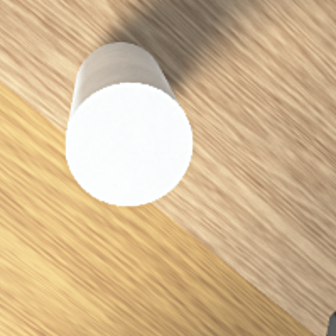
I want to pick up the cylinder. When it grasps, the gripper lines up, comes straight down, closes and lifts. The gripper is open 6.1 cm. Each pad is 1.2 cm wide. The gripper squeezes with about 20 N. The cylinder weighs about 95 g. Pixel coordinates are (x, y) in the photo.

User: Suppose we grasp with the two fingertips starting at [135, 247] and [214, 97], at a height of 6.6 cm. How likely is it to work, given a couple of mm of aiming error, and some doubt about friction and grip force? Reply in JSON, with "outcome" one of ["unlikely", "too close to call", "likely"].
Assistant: {"outcome": "unlikely"}
